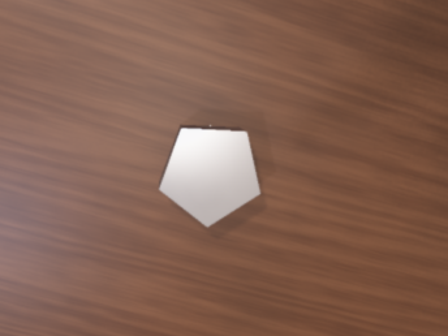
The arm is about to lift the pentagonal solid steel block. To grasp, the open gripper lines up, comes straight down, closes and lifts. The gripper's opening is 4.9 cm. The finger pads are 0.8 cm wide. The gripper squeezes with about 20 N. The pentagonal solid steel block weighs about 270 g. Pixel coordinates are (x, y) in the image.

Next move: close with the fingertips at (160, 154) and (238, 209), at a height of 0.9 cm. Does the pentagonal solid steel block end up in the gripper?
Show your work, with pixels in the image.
Way in: clear.
The fingers overlap it by 1.3 cm from their tips.
Width at the pads: 4.1 cm
Once gripped, the pads press on it about 20° from head-on.
Weight: about 270 g
Center of mass: (209, 171), 0.7 cm horizontally from the middle of where it's gripped
The pads can hold that.
Answer: Yes.
